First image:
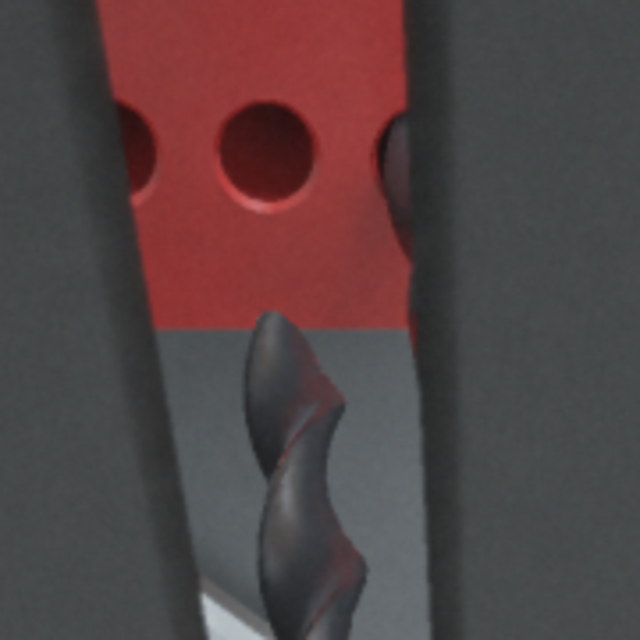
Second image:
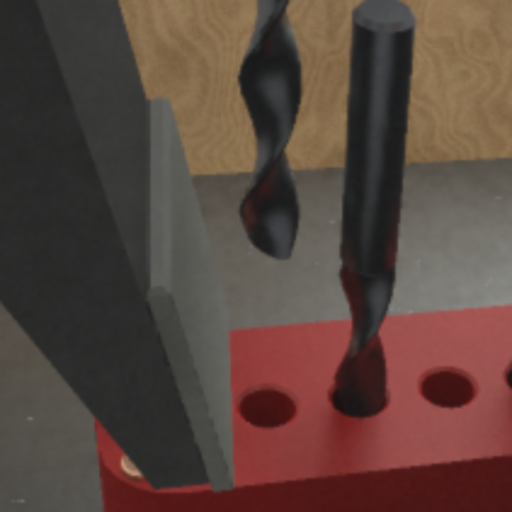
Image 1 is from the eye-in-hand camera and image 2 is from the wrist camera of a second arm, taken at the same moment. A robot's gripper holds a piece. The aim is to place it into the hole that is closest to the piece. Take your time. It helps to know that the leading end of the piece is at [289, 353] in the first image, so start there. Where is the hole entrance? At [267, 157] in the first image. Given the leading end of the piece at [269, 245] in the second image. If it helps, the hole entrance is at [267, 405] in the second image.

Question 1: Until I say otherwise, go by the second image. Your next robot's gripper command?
It's lined up and straight, so push it straight in.

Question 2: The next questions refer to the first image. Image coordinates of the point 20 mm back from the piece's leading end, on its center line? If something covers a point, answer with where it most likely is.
[307, 515]

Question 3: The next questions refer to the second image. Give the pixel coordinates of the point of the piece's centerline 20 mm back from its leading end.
[270, 115]

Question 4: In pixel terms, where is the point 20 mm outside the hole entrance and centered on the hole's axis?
[268, 299]

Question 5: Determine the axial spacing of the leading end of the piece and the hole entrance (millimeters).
29.2

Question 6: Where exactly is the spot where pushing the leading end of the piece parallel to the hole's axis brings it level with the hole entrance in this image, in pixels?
[267, 405]

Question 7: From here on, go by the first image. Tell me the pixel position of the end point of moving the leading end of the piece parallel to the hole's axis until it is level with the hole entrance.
[267, 156]

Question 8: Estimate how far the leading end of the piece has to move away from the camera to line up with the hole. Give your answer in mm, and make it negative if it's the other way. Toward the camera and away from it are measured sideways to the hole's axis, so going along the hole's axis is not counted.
0.0
